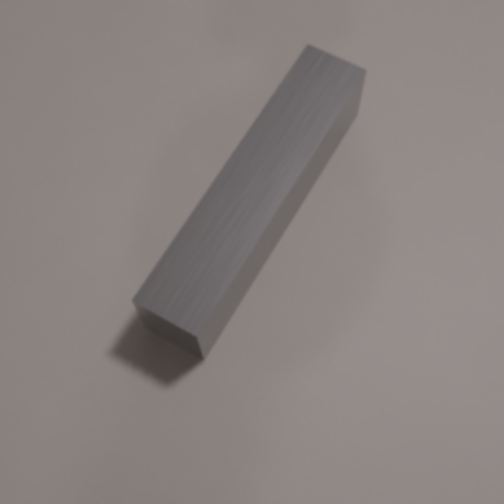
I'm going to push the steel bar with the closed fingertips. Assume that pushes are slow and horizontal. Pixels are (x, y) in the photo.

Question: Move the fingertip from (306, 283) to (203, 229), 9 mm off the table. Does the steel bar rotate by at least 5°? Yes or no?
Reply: Yes
